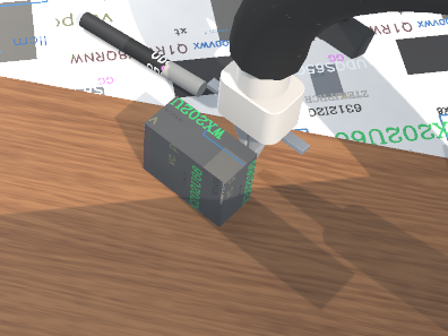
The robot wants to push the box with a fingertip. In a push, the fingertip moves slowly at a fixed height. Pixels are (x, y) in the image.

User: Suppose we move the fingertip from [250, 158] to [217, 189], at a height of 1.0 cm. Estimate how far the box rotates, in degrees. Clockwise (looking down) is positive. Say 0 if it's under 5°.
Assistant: 14
